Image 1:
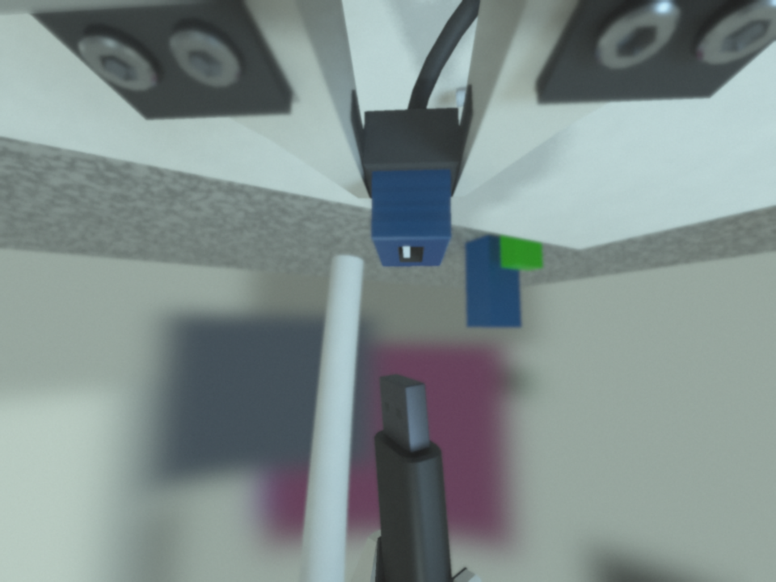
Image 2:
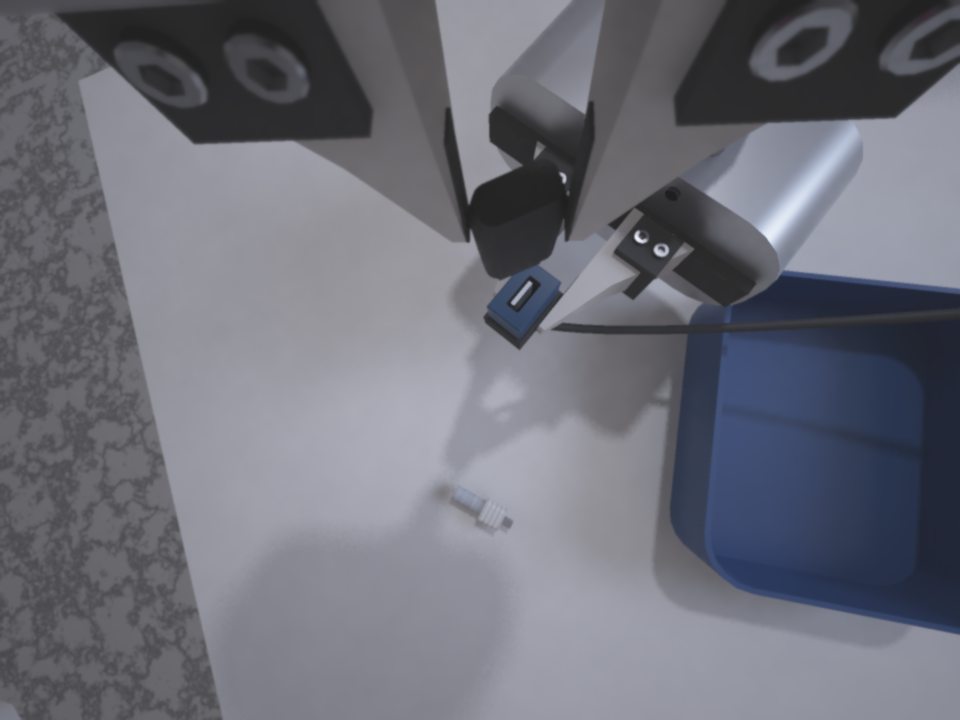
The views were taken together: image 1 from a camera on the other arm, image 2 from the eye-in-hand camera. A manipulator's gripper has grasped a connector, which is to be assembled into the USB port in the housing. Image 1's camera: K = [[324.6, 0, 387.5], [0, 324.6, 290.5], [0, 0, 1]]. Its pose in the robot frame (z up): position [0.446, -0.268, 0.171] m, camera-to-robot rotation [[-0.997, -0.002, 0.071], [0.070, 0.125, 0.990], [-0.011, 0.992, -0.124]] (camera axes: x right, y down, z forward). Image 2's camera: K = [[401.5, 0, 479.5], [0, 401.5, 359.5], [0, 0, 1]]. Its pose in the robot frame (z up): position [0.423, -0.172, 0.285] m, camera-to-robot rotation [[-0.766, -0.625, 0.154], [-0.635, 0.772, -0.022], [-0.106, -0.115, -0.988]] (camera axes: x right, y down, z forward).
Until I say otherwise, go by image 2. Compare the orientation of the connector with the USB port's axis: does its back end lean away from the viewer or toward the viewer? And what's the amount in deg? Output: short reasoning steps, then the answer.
If it were straight, the connector would be seen about 21° from end-on
It's seen about 14° from end-on
Its back end leans 21 - 14 = 7° toward the viewer, so its leading end points away from the viewer
Answer: 7 deg toward
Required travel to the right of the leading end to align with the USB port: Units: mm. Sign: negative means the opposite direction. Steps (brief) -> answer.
Leading end at (516, 264), USB port at (523, 294)
Gap along the axis ≈ 25.4 mm
Pushed straight in, it lands at (516, 293)
Its miss has a component of 7.4 px to the left
Scale that way ≈ 3.04 px/mm
Offset = 7.4 / 3.04 = 2.4 mm
Answer: 2.4
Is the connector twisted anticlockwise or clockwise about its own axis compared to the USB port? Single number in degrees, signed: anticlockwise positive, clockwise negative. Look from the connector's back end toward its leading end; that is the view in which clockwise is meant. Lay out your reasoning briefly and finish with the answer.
Across its leading end, its midline runs from (496, 273) to (537, 256)
Matched to the USB port, that would run from (502, 282) to (530, 247)
So it's rolled about 29° clockwise
Answer: -29
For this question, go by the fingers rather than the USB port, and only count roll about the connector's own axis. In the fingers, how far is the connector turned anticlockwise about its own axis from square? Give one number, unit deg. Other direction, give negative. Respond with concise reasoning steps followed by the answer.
Across its leading end, its midline runs from (496, 273) to (537, 256)
Square in the fingers, that would run from (494, 265) to (539, 264)
So it's rolled about 23° anticlockwise
Answer: 23
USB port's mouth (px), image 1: (410, 255)
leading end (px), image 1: (400, 379)
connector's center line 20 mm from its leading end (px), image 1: (408, 481)
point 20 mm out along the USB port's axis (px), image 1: (410, 352)
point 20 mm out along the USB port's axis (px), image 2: (525, 272)
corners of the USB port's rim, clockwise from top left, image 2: (529, 274), (541, 284), (517, 313), (505, 303)
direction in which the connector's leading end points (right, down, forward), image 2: [0.09, 0.01, 1.00]
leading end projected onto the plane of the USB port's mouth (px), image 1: (401, 256)
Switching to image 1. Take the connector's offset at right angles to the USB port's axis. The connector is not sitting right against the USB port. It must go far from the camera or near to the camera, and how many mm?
Near to the camera, by 1.3 mm.
